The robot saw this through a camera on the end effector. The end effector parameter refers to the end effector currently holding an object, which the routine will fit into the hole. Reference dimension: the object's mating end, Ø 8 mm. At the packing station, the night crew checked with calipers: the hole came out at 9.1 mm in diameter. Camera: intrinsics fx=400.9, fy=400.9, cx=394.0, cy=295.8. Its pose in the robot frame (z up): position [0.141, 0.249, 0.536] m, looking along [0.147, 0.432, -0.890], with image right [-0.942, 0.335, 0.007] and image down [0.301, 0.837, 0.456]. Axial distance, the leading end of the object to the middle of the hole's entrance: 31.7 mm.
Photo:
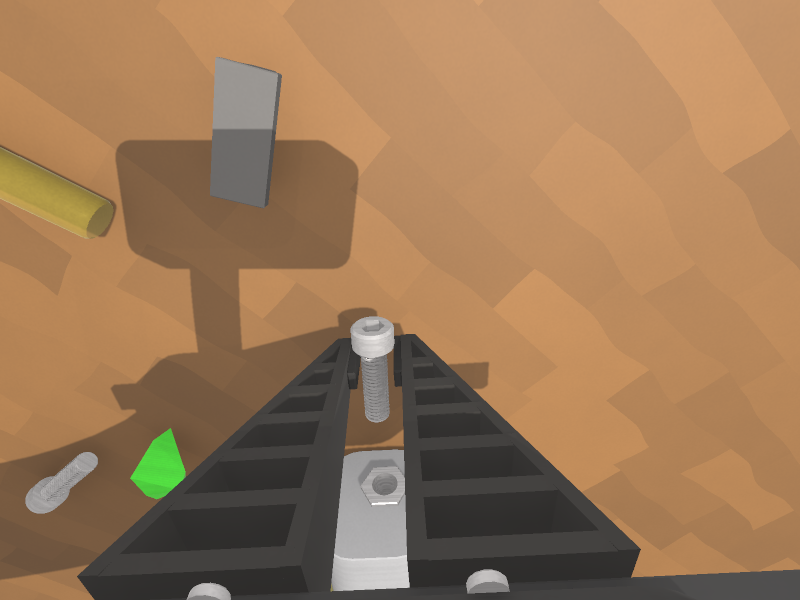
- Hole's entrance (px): (384, 483)
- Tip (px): (377, 414)
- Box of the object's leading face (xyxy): [365, 405, 389, 422]
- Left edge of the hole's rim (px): (372, 485)
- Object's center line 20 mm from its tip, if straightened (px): (372, 363)
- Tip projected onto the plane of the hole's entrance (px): (384, 480)
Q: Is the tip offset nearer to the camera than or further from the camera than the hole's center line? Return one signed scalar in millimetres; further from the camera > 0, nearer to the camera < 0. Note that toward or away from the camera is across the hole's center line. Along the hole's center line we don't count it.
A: 1
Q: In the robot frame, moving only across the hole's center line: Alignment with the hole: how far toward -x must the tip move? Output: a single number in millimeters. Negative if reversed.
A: 0
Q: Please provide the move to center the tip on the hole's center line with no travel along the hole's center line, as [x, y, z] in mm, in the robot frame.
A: [-0.1, 0.0, 1.3]
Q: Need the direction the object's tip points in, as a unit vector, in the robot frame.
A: [0.31, 0.95, 0.00]
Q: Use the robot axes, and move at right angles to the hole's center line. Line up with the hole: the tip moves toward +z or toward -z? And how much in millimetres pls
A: 1 mm +z
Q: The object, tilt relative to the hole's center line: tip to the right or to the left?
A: Left
